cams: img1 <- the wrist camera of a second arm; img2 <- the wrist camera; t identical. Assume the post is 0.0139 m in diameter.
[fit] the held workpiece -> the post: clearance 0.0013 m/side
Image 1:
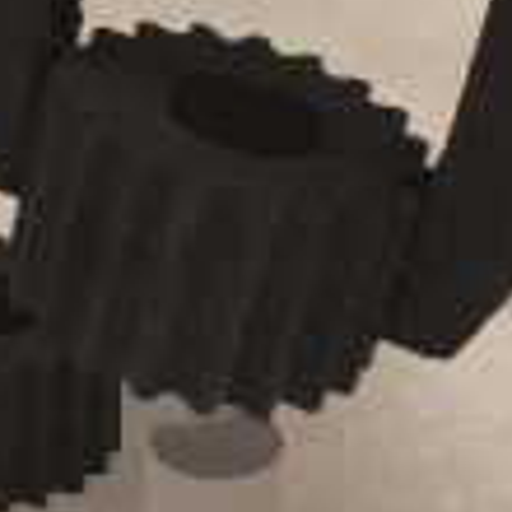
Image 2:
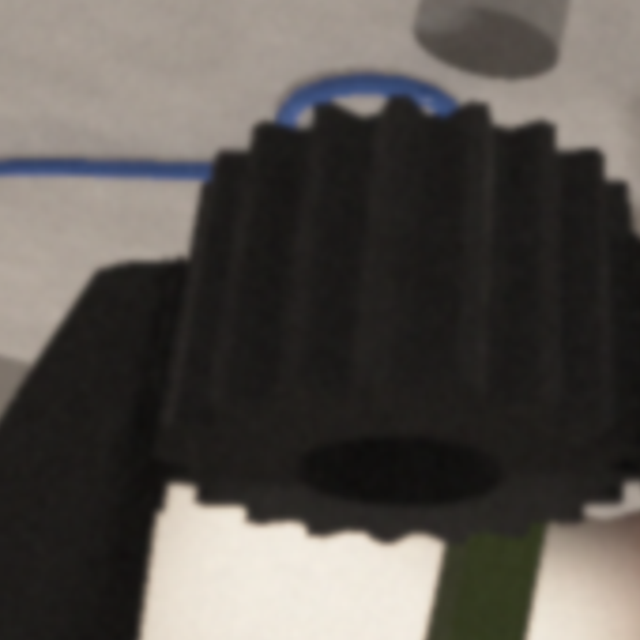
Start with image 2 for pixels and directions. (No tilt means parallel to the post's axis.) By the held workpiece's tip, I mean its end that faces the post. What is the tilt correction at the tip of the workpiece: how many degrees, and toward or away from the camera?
8.4° toward the camera

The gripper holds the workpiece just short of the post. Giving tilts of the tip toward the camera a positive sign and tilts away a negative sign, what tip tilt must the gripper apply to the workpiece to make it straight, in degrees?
+8.4°

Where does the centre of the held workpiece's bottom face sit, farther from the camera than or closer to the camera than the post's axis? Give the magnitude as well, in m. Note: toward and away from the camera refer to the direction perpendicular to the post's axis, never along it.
farther, 0.003 m

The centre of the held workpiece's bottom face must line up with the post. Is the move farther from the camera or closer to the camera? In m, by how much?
closer, 0.003 m

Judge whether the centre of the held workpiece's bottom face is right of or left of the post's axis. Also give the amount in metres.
left, 0.002 m

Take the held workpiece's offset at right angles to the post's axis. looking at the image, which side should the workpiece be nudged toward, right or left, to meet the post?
right
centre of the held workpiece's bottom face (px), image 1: (188, 311)
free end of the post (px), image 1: (216, 440)
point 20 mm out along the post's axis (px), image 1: (222, 275)
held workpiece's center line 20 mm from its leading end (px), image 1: (238, 138)
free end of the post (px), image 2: (485, 44)
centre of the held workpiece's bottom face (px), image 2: (419, 211)
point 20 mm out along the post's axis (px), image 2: (436, 248)
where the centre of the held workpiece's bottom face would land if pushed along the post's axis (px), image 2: (459, 50)
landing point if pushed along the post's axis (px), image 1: (183, 444)

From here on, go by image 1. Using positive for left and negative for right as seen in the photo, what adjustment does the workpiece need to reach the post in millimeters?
-3 mm

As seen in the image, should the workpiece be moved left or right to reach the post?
Right
